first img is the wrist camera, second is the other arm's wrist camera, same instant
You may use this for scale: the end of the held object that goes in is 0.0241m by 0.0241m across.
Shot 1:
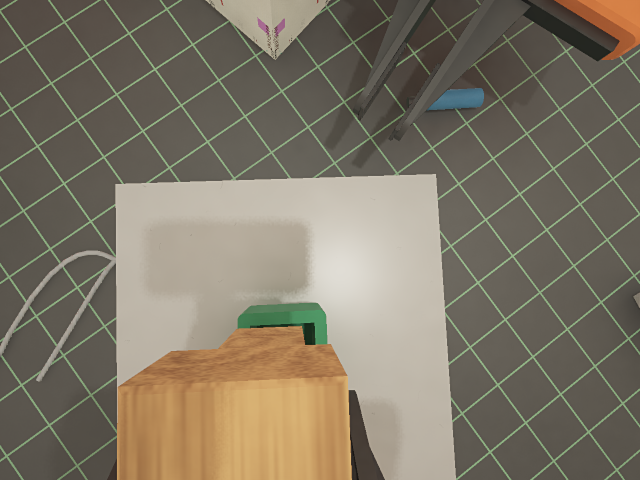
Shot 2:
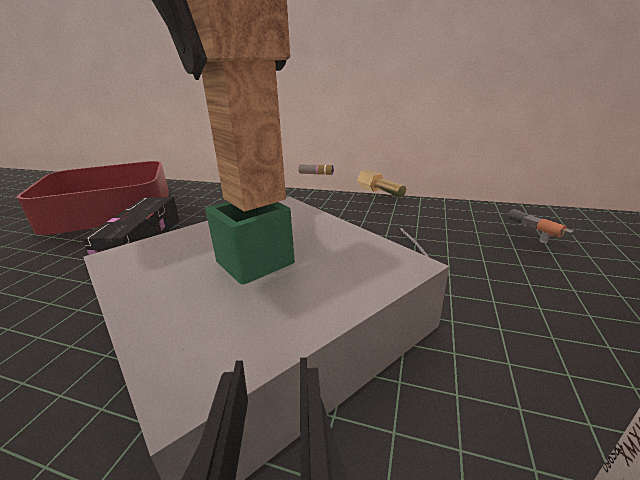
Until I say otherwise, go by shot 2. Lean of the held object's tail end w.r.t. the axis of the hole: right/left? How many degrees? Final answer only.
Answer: 0°
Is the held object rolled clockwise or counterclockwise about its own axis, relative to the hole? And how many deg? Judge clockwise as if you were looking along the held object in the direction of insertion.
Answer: clockwise, 1°
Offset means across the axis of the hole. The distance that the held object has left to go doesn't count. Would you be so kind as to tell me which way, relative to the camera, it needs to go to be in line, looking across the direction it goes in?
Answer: Toward the camera
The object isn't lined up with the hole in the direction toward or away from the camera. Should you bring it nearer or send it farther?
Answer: Nearer
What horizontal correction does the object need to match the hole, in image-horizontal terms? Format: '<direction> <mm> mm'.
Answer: left 4.3 mm
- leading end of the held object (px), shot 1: (270, 360)
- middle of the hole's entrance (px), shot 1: (283, 357)
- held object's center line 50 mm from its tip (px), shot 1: (259, 406)
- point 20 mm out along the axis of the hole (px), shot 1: (282, 370)
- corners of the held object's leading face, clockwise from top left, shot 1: (236, 328), (301, 326), (303, 392), (237, 396)
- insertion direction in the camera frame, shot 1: [-0.05, 0.08, 1.00]
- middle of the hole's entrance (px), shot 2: (247, 208)
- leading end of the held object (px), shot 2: (254, 198)
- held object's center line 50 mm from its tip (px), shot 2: (241, 95)
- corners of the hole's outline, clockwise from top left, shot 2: (215, 208), (256, 196), (280, 208), (236, 222)
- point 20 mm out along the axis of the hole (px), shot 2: (241, 170)
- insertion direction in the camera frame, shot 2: [0.03, 0.89, 0.46]
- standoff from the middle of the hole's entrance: 4.0 mm
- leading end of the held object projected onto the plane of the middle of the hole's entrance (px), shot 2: (255, 205)
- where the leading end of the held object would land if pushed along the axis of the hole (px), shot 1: (270, 358)
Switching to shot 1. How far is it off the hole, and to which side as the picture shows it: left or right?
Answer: 4.8 mm to the left
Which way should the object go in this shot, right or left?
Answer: It should go right.
